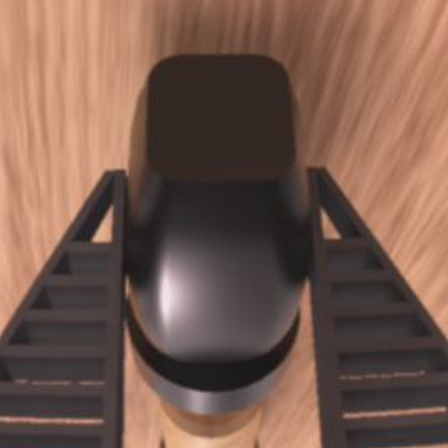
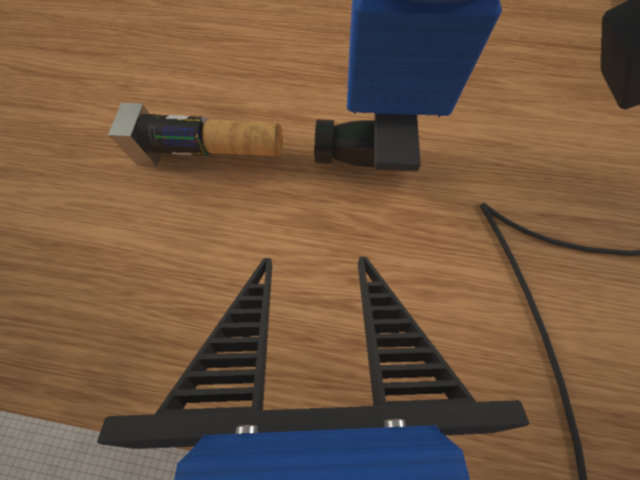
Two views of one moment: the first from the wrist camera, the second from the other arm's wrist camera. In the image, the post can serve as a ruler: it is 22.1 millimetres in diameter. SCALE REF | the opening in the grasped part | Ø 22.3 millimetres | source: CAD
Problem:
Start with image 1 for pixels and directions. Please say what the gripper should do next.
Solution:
It's lined up and straight, so slide it straight on.

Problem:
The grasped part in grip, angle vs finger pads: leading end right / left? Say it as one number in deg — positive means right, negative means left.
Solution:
0
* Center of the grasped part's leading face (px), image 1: (212, 337)
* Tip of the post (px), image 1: (210, 384)
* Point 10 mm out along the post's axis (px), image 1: (211, 367)
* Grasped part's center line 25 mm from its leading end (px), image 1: (214, 274)
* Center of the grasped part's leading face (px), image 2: (316, 141)
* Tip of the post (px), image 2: (280, 139)
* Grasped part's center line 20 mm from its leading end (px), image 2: (345, 143)
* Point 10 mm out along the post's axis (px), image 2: (294, 140)
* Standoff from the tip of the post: 24.7 mm
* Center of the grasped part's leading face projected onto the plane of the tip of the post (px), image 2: (280, 140)
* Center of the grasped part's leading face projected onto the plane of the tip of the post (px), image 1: (211, 384)
